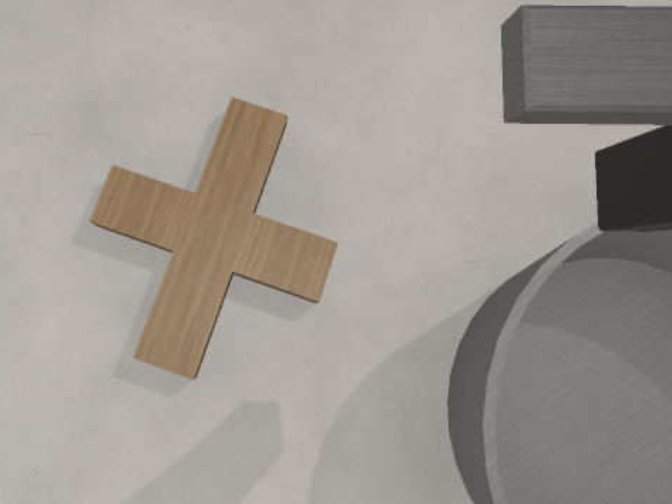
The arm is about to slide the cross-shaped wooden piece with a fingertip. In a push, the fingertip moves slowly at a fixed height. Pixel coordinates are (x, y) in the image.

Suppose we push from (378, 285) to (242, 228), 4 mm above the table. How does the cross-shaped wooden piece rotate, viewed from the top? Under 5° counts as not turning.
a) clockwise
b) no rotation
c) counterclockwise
c
